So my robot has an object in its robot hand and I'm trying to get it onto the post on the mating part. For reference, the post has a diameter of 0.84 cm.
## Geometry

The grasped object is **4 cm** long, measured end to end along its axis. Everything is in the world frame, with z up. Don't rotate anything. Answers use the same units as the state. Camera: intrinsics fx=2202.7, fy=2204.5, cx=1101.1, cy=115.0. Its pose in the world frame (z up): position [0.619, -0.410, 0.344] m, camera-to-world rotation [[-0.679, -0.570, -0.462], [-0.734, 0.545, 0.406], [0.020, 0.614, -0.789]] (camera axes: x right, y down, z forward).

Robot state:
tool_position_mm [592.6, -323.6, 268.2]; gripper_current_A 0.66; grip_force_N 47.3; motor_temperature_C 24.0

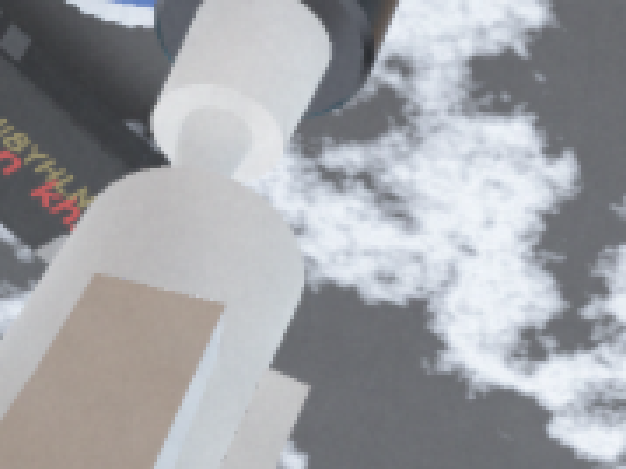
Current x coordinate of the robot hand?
592.6

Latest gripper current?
0.66 A
